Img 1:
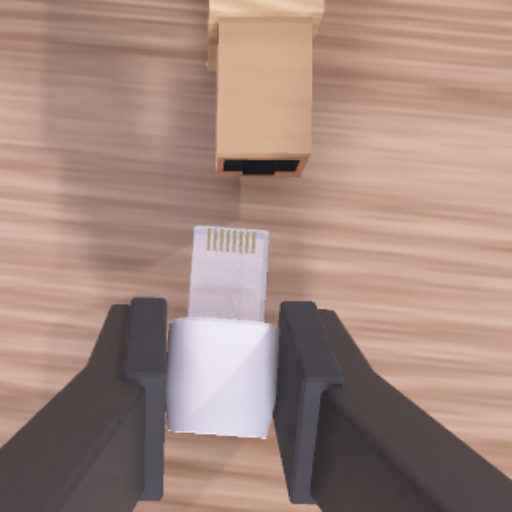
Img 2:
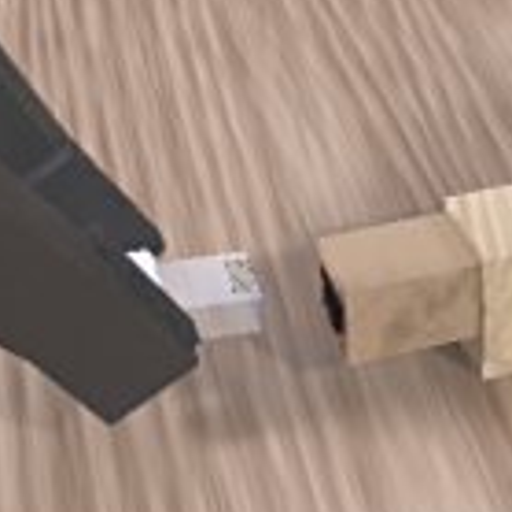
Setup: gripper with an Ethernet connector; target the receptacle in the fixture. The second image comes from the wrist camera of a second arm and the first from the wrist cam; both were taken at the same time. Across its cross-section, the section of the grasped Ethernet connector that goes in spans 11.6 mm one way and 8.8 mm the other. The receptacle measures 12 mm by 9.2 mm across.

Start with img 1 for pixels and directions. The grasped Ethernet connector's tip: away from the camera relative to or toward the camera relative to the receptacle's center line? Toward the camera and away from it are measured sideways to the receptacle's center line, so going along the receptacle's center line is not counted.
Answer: toward
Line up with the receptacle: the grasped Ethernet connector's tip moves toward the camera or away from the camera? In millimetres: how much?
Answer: 1.9 mm away
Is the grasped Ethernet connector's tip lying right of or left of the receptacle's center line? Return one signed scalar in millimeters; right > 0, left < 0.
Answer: -4.7
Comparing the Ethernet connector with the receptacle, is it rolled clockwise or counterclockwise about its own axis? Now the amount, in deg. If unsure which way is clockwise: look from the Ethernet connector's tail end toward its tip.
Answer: 2.3° clockwise
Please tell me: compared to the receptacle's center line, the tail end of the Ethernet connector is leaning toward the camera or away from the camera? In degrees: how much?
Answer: 3.1° toward
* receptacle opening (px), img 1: [260, 165]
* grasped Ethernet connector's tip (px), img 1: [230, 232]
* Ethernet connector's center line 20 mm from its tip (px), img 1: [222, 356]
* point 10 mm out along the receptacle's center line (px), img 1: [259, 226]
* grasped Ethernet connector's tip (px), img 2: [253, 290]
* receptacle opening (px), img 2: [333, 301]
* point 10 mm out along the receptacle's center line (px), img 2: [270, 315]
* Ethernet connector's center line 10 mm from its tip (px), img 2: [190, 299]
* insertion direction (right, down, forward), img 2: [0.95, -0.22, 0.21]
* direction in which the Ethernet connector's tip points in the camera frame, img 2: [0.97, -0.14, 0.21]
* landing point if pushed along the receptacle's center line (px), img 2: [323, 275]
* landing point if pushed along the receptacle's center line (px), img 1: [231, 162]
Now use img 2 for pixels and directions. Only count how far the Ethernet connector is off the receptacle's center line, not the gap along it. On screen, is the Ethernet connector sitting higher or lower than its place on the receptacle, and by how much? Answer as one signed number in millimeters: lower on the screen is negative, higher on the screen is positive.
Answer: +4.3 mm
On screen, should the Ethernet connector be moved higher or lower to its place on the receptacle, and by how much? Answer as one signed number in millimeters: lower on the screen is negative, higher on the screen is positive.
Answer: -4.3 mm
